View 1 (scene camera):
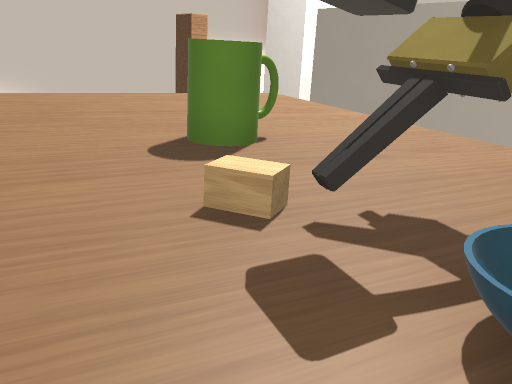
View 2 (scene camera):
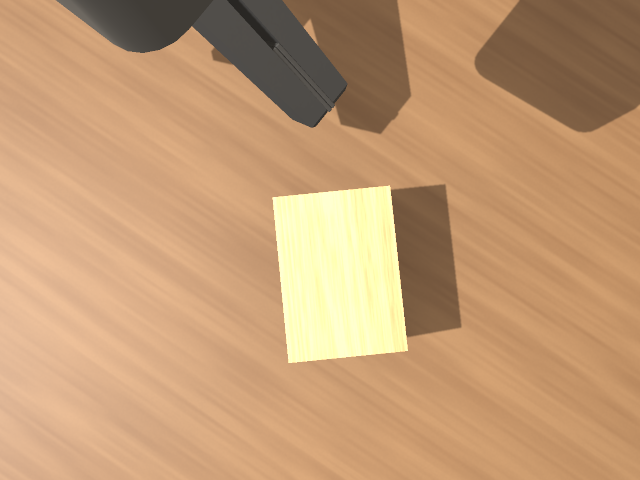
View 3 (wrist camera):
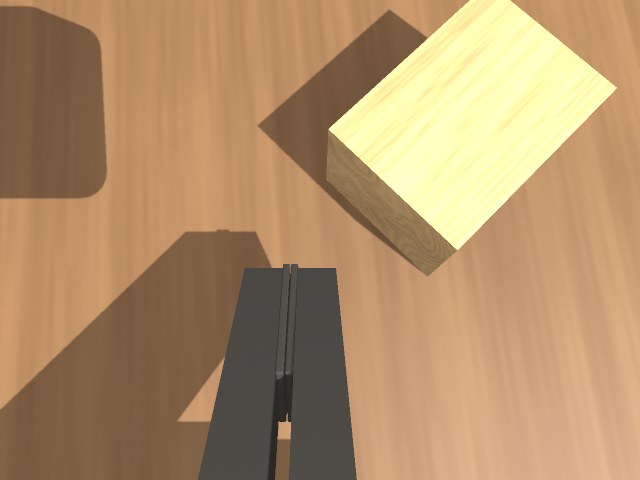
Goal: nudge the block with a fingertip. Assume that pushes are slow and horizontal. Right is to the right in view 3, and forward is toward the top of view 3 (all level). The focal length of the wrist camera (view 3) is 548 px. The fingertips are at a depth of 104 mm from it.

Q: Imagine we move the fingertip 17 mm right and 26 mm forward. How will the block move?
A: It slides, and turns clockwise by about 5° (seen from above).

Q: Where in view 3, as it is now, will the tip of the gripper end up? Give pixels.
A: (379, 160)

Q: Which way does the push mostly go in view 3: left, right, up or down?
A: up
